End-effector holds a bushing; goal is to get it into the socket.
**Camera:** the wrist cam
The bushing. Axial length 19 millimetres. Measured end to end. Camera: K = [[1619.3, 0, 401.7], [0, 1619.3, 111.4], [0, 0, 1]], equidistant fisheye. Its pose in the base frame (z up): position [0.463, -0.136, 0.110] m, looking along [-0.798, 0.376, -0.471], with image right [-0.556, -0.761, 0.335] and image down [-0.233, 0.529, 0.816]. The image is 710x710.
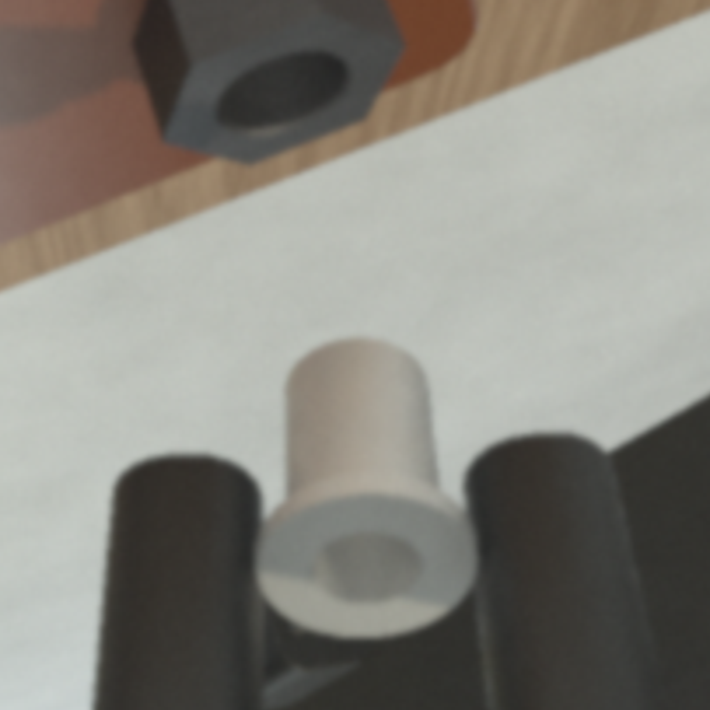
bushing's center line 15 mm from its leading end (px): (365, 531)
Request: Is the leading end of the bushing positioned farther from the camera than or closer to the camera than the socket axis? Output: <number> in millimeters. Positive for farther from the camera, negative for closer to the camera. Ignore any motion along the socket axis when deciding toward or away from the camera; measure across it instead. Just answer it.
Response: -0.5
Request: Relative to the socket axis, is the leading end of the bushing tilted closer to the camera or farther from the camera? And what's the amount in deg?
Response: farther, 29 deg
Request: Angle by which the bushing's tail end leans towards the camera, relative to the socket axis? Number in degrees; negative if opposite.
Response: 29
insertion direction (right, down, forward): [-0.34, -0.82, 0.47]
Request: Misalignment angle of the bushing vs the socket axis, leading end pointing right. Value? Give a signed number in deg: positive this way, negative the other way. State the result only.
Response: 11
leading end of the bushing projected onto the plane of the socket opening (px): (251, 103)
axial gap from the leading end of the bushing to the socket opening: 28.1 mm
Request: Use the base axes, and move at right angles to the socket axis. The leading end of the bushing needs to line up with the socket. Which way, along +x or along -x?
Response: -x
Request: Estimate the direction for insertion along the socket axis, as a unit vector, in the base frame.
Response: [0.00, 0.00, -1.00]
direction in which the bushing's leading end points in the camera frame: [-0.06, -0.54, 0.84]
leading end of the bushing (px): (356, 392)
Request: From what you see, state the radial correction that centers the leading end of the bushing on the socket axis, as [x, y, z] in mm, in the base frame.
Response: [-1.9, -2.2, 0.0]
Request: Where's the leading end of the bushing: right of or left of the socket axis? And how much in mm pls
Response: left, 2.9 mm
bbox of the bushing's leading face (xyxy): [284, 337, 428, 443]
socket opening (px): (284, 94)
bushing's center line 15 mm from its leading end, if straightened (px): (421, 565)
